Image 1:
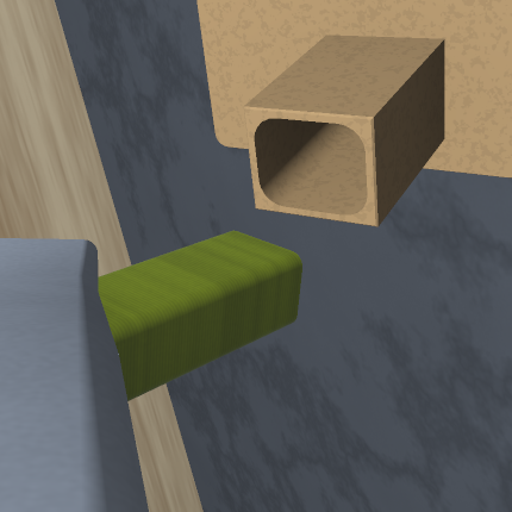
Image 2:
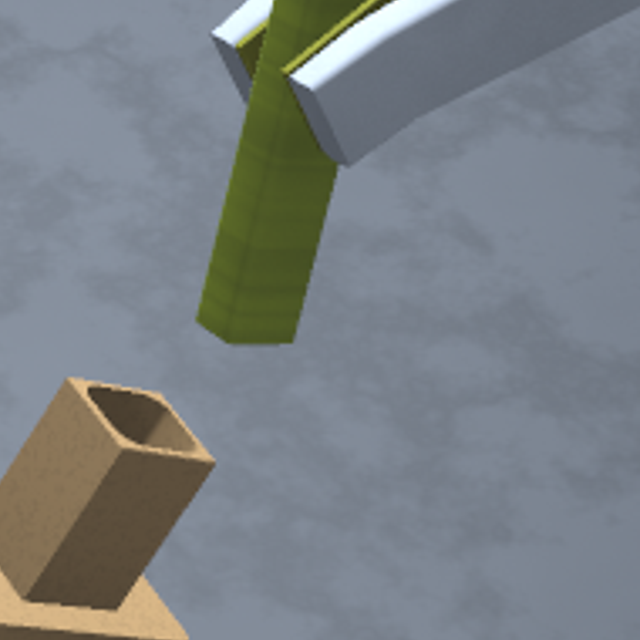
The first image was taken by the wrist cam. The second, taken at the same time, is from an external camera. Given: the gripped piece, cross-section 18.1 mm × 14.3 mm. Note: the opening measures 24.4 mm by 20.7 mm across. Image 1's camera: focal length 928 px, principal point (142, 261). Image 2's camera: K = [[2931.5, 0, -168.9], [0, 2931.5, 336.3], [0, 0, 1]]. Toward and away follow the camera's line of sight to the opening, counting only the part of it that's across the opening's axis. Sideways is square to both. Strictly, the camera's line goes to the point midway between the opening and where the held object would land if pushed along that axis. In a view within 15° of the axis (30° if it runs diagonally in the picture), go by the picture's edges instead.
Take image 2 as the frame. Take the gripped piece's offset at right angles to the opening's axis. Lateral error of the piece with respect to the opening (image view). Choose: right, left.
Right
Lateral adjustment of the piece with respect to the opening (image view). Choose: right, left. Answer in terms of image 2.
Left
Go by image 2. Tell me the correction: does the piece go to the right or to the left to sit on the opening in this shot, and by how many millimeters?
To the left, 7.8 millimeters
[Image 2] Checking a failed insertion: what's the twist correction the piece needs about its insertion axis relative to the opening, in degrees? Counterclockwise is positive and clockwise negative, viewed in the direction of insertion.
4°
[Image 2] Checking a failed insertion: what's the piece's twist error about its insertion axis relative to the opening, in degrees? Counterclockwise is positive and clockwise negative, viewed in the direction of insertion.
-4°
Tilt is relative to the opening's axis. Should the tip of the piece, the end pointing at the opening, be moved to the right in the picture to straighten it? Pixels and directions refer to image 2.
No
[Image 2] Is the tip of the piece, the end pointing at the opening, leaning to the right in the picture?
Yes
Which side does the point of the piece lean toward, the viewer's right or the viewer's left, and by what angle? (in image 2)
The viewer's right, 18°
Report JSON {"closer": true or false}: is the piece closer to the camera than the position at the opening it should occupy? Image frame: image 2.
{"closer": true}
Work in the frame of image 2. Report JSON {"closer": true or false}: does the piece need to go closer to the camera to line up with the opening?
{"closer": false}
